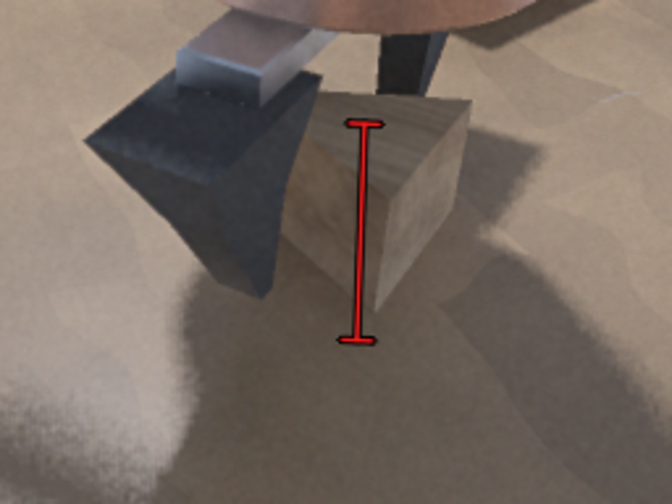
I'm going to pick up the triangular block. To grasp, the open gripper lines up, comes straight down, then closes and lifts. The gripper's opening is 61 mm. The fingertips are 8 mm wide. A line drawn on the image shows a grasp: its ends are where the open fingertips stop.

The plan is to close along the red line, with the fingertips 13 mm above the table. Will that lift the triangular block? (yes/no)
yes
